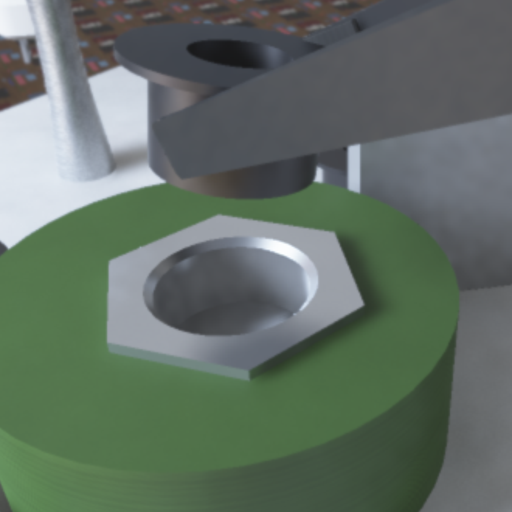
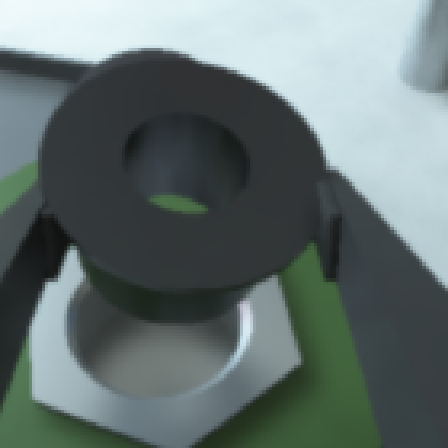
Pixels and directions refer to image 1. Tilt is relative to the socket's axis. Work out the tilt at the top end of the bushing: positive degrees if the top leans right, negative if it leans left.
+9°
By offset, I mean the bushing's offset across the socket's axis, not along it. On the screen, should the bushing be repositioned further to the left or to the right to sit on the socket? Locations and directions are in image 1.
It should be repositioned further to the left.
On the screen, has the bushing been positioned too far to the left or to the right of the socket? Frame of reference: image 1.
It has been positioned too far to the right.
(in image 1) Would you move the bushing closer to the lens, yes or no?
Yes
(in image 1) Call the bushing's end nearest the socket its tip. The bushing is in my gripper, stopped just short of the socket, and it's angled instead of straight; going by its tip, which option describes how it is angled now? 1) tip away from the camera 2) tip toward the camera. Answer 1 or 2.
2
